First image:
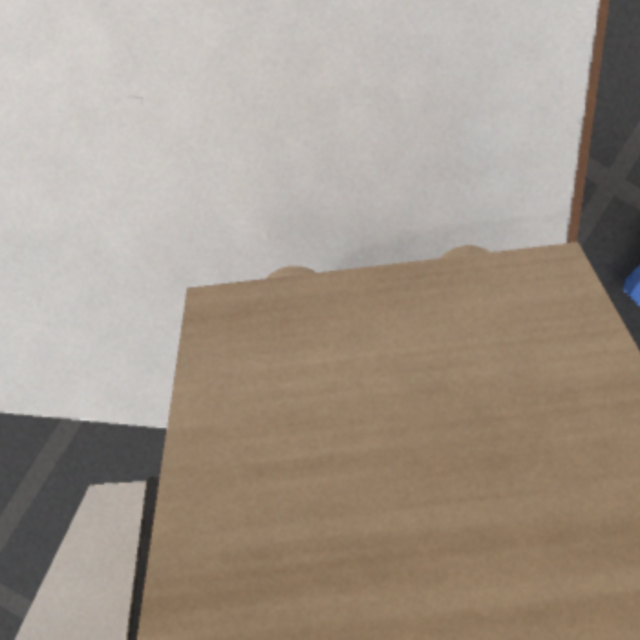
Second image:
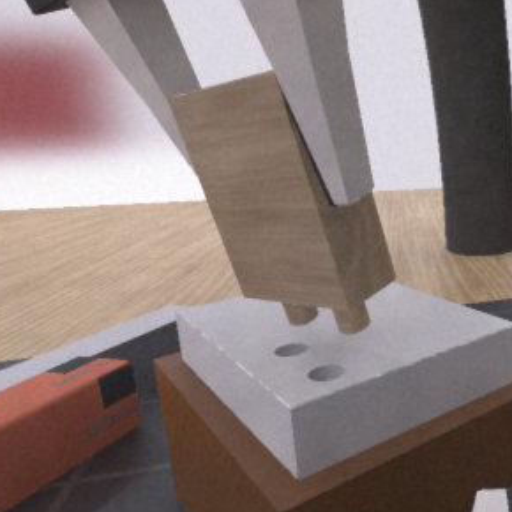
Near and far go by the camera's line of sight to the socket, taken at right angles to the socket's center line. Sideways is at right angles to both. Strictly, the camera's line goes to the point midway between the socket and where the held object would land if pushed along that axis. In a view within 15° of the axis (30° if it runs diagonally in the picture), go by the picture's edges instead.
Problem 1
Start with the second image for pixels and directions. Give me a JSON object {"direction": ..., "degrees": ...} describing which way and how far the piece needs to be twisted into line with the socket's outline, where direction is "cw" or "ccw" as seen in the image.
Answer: {"direction": "cw", "degrees": 15}
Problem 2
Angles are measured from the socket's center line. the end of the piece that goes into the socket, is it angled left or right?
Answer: right
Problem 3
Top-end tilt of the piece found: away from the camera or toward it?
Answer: The top end is tilted 4° toward the camera.
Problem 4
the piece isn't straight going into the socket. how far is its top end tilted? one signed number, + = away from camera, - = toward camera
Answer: -4°
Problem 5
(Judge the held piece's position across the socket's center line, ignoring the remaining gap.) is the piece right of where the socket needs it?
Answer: yes
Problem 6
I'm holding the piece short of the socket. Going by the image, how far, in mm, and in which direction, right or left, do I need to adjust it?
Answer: 5.8 mm, left
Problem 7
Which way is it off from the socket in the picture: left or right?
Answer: Right
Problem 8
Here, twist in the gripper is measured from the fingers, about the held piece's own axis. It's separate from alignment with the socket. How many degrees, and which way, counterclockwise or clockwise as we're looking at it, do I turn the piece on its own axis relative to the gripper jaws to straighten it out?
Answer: 3 degrees clockwise
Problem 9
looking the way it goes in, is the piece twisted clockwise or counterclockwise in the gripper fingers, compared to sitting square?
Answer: counterclockwise
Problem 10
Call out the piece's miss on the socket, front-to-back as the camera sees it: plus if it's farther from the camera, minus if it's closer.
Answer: +6.4 mm
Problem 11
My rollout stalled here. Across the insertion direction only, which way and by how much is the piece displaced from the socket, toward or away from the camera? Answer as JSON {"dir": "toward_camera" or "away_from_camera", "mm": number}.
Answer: {"dir": "away_from_camera", "mm": 6.4}
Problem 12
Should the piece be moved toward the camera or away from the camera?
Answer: toward the camera
